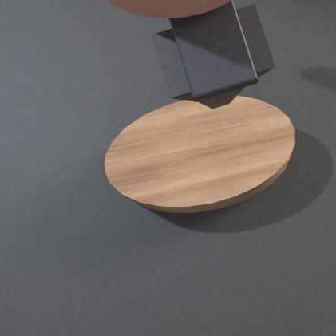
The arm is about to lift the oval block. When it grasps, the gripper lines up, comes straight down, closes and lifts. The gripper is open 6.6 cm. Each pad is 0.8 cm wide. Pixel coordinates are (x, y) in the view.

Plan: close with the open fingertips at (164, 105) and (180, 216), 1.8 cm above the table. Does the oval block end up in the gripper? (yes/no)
yes
